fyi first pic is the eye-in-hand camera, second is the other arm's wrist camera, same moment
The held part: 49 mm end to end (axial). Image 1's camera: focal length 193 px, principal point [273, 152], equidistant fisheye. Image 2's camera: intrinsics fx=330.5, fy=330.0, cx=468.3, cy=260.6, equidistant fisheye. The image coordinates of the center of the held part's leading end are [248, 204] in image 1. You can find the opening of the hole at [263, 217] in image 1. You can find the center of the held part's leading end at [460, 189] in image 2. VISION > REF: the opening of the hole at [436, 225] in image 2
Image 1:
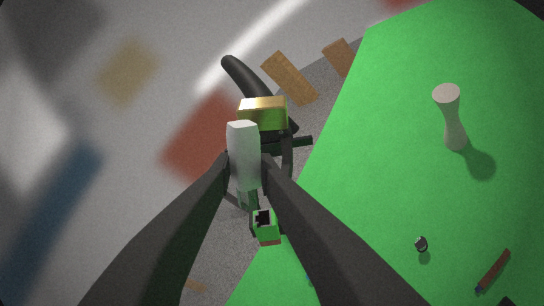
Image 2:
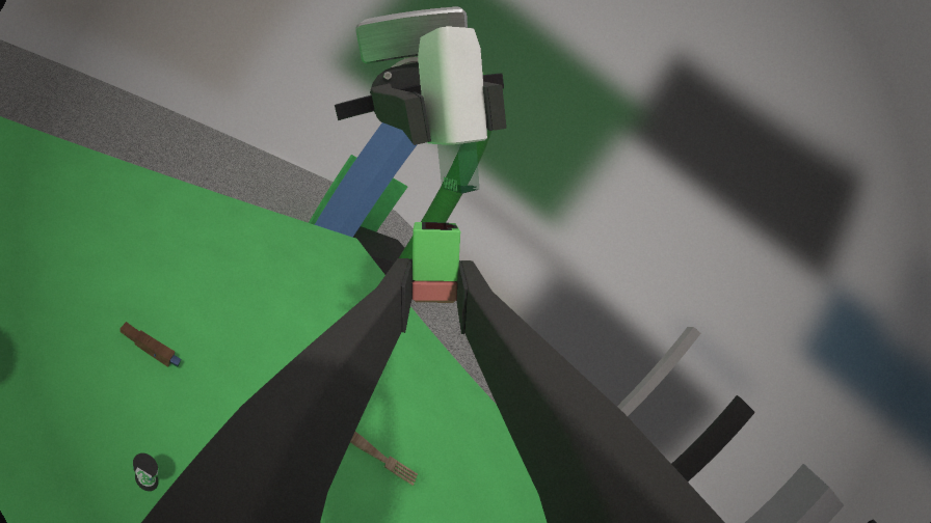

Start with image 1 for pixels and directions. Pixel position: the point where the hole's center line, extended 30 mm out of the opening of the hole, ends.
[252, 182]
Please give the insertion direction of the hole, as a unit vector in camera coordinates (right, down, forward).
[0.16, 0.83, 0.53]
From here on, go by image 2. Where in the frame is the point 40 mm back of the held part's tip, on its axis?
[448, 60]
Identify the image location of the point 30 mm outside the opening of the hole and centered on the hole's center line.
[440, 132]
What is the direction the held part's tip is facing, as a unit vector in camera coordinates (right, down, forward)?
[0.08, 0.90, 0.44]
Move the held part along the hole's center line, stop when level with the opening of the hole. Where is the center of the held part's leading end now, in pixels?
[458, 227]
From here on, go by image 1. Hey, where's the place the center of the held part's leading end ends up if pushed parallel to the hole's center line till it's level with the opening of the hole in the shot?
[253, 216]
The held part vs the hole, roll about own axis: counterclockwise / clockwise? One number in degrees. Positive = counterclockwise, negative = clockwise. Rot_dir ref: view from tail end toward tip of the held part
26
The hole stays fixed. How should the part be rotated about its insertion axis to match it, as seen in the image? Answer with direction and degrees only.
clockwise 26 degrees
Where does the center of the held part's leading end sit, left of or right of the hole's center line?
left
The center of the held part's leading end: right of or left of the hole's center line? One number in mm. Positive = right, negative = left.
-6
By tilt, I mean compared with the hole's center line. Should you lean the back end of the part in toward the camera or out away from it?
toward
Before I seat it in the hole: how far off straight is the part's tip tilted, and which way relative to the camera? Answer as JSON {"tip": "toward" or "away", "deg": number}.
{"tip": "toward", "deg": 7}
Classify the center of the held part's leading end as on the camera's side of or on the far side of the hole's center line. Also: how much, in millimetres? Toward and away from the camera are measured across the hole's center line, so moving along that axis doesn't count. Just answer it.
far side, 4 mm
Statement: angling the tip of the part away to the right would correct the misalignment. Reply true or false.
true
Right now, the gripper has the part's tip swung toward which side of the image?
Left
